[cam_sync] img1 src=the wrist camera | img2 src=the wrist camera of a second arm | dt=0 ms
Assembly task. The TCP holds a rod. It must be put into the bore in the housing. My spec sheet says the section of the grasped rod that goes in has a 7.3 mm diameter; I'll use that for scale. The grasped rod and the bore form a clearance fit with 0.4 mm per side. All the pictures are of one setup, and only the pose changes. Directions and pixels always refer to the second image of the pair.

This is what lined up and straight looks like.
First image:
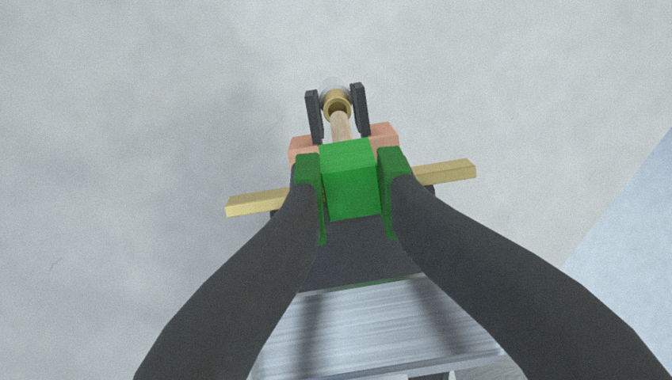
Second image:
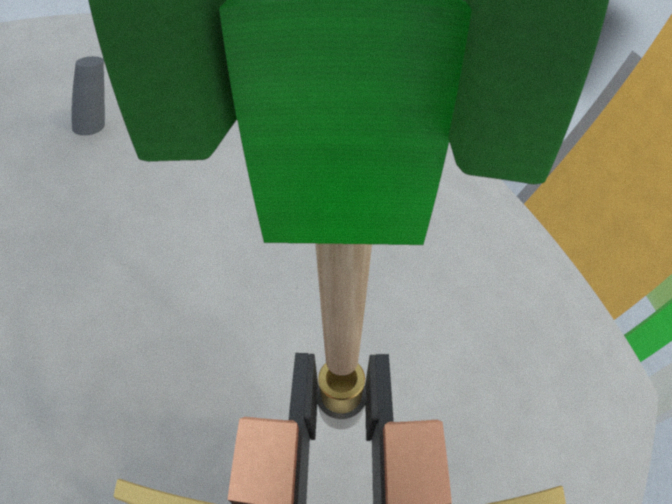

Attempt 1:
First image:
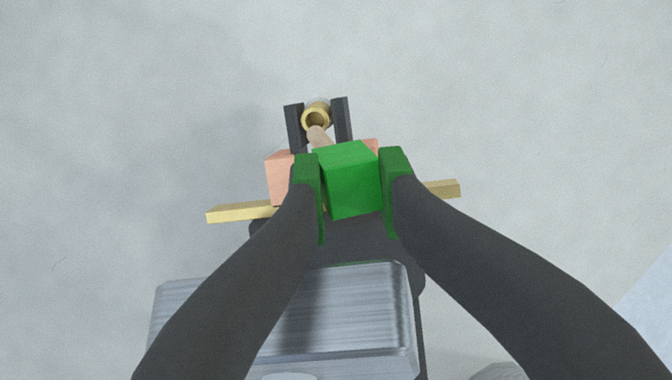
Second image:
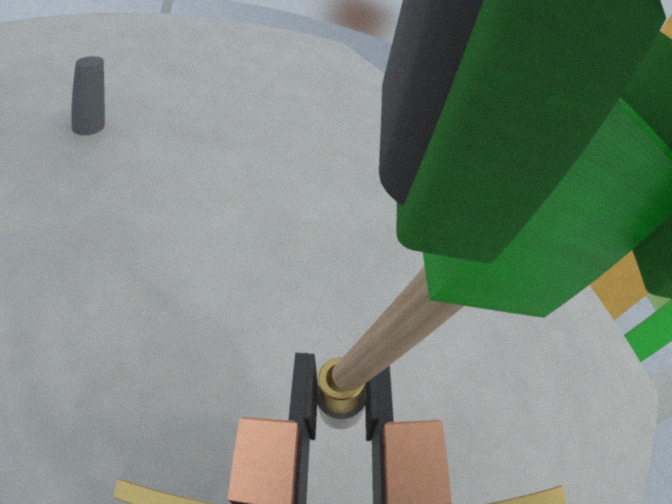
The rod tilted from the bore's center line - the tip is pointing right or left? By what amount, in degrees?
16.9° left
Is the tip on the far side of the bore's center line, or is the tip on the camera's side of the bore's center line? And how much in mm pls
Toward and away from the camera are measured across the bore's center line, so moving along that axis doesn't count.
3.3 mm to the camera's side
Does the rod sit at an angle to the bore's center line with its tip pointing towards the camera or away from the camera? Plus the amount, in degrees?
2.3° away
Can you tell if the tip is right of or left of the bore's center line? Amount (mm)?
1.5 mm right
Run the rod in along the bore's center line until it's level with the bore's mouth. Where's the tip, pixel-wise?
(347, 390)
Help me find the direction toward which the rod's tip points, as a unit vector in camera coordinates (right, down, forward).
[-0.30, 0.58, 0.76]

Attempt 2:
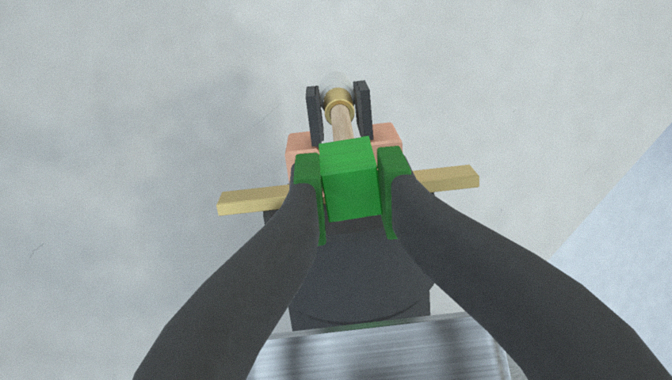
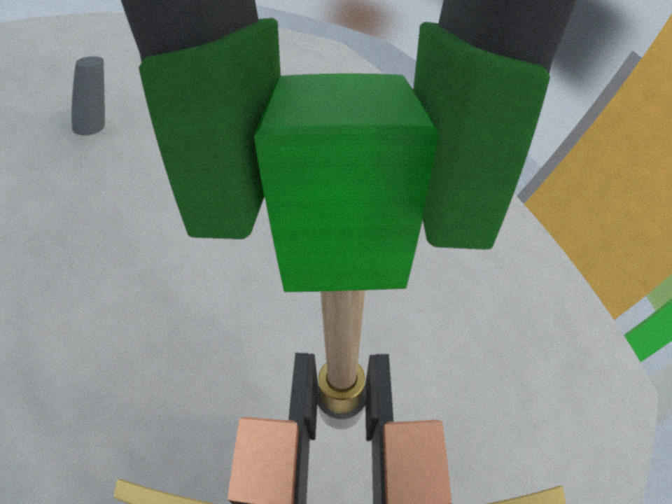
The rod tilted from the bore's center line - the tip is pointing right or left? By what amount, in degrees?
0.1° right
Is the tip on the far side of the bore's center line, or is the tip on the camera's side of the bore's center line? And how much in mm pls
0.4 mm to the far side
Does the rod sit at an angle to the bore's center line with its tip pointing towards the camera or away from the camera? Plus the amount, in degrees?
2.1° towards
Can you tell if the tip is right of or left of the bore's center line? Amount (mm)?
0.0 mm
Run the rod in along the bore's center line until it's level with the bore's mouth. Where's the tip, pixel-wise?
(341, 376)
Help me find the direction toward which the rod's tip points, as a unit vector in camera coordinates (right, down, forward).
[0.00, 0.68, 0.74]

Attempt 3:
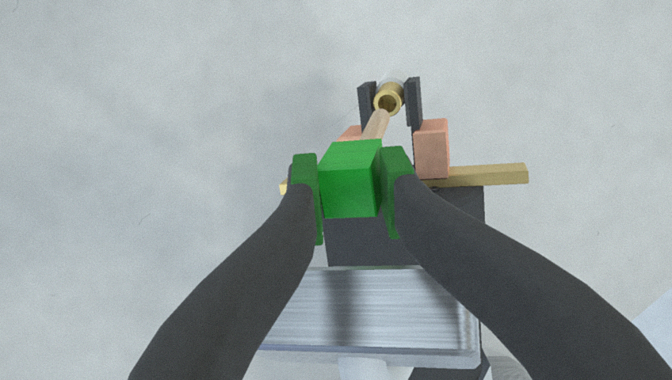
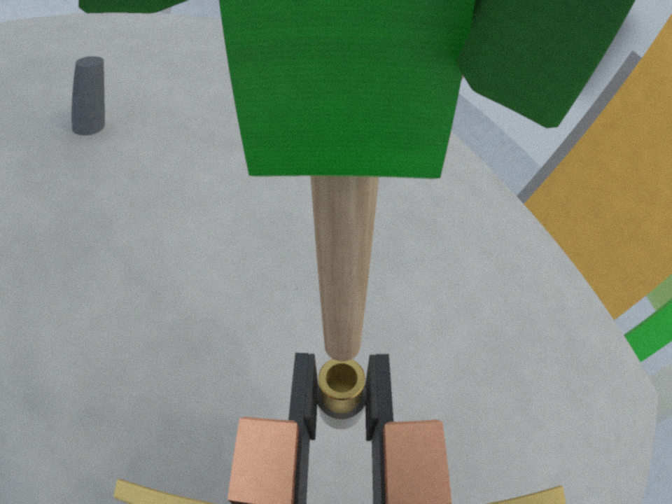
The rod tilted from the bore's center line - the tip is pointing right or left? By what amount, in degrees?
0.1° right
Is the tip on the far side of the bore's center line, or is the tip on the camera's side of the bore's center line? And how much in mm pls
0.1 mm to the far side
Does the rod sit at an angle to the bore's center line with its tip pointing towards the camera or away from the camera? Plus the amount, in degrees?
0.1° towards
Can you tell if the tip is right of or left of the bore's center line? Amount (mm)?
0.0 mm
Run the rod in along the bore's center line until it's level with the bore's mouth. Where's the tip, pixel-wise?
(341, 377)
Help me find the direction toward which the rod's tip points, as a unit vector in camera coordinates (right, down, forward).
[0.00, 0.65, 0.76]
